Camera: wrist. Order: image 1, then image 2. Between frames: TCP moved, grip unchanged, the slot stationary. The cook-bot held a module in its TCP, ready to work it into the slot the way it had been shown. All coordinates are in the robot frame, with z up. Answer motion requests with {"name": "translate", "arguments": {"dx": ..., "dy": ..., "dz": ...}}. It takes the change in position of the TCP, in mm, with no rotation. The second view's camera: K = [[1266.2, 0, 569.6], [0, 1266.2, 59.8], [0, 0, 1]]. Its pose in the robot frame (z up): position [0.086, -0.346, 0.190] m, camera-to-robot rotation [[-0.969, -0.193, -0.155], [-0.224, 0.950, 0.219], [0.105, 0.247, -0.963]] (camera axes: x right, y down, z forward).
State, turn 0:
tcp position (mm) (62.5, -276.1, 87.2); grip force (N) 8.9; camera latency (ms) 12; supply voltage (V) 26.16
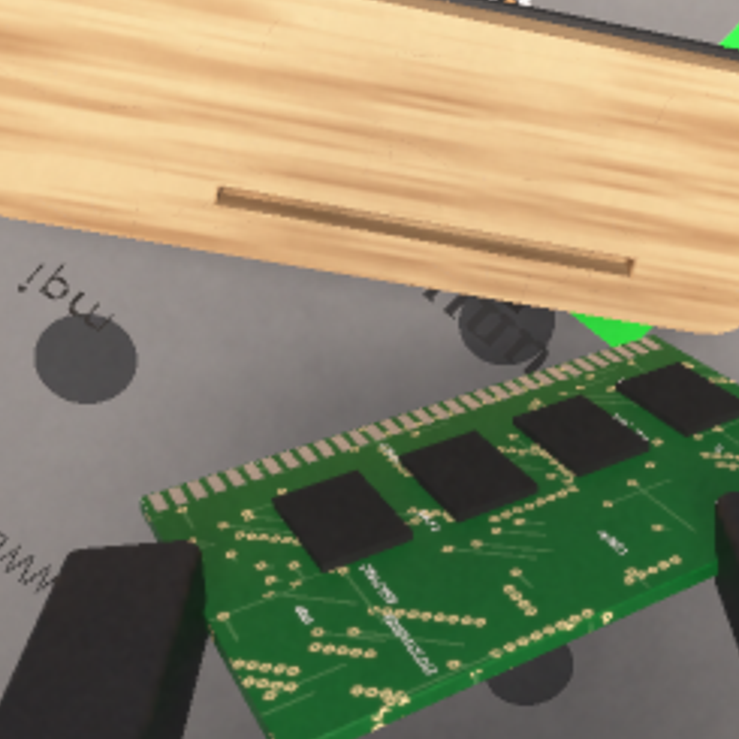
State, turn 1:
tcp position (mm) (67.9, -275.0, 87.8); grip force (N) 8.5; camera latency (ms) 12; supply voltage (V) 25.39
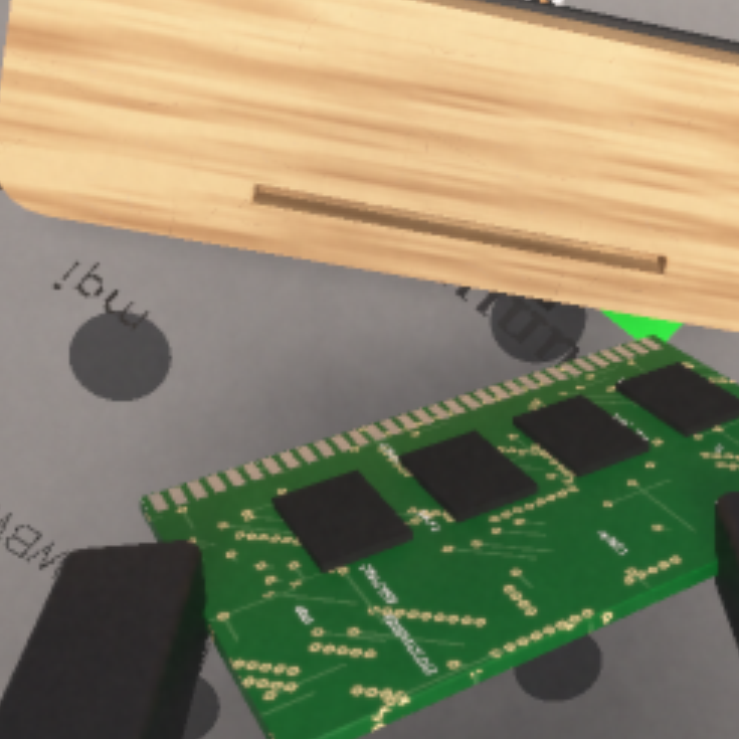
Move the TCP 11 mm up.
{"name": "translate", "arguments": {"dx": 0.0, "dy": 0.0, "dz": 11.0}}
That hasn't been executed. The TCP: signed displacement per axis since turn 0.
(5.4, 1.1, 0.6)
